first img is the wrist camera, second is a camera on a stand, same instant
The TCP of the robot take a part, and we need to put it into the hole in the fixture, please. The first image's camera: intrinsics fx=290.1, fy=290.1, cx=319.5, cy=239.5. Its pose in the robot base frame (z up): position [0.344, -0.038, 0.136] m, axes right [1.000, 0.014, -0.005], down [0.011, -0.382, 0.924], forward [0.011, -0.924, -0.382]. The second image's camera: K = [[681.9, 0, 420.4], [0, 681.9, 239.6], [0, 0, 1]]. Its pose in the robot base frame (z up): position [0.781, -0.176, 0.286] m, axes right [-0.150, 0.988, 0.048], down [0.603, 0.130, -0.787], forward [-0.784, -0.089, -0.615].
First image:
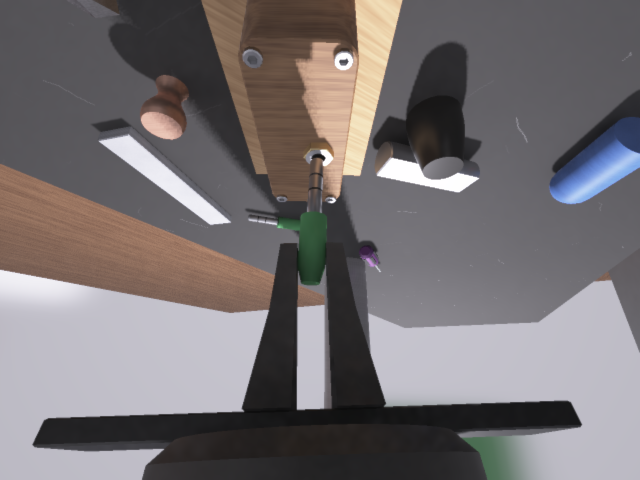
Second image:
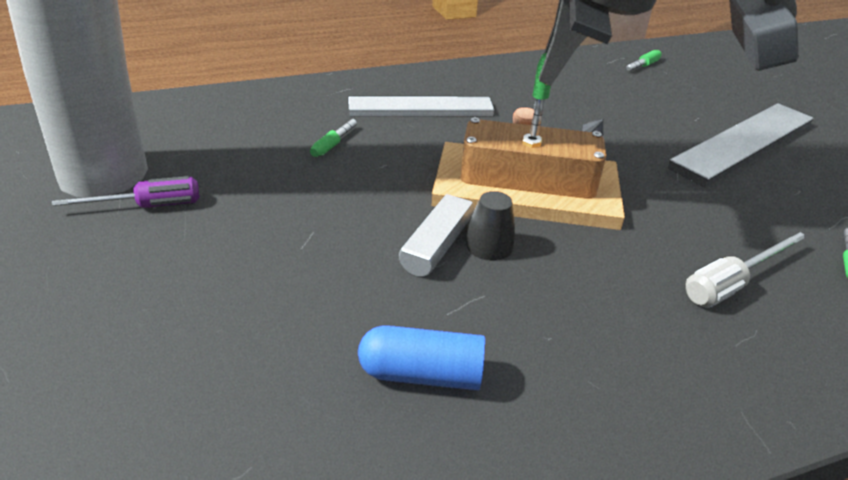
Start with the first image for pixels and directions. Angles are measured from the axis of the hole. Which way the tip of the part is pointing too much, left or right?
It points too much to the right.

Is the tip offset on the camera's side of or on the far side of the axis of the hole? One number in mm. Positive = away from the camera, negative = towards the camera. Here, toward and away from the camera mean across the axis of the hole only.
-0.9

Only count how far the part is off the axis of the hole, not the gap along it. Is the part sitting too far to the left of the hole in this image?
Yes
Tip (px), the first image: [317, 160]
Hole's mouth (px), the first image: [318, 158]
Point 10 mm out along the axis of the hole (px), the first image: [318, 175]
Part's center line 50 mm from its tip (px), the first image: [311, 261]
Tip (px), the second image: [534, 135]
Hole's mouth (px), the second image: [532, 138]
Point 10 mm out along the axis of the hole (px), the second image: [534, 125]
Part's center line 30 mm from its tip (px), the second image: [540, 96]
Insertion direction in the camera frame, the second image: [-0.05, 0.79, 0.61]
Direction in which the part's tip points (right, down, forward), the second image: [-0.05, 0.81, 0.59]
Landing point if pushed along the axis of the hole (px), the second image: [533, 137]
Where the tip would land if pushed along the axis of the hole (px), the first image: [317, 157]

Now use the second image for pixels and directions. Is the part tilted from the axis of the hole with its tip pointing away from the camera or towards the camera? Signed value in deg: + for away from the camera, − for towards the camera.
-2

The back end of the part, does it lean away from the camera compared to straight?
Yes
